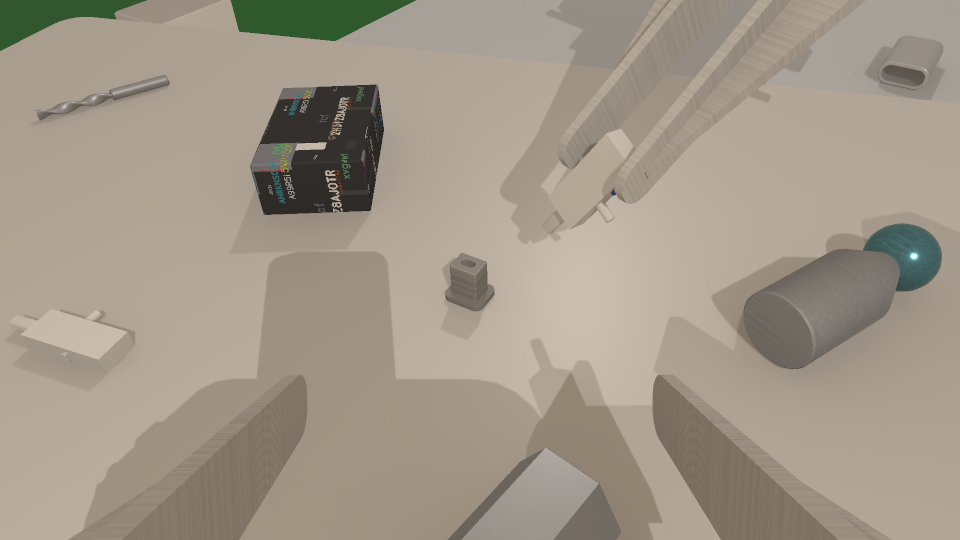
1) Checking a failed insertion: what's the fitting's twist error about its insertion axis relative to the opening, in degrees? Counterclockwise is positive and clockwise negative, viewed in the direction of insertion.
-20°

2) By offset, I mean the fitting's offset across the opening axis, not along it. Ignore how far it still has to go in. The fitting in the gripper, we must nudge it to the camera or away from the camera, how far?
To the camera, 4.6 mm.

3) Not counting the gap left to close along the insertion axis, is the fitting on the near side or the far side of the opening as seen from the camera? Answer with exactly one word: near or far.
far

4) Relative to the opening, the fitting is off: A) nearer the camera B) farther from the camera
B

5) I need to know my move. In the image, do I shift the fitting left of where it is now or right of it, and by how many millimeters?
Left of it, 23.3 mm

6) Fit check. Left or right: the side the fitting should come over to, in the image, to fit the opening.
Left

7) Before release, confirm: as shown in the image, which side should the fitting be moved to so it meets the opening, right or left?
Left

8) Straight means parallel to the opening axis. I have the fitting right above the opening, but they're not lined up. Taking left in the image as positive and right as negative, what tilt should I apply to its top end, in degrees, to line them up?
27°

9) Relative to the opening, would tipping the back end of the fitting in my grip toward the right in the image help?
No

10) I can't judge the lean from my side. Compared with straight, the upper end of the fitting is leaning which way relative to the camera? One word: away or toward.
toward

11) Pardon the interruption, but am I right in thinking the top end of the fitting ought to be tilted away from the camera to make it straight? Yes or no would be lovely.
Yes
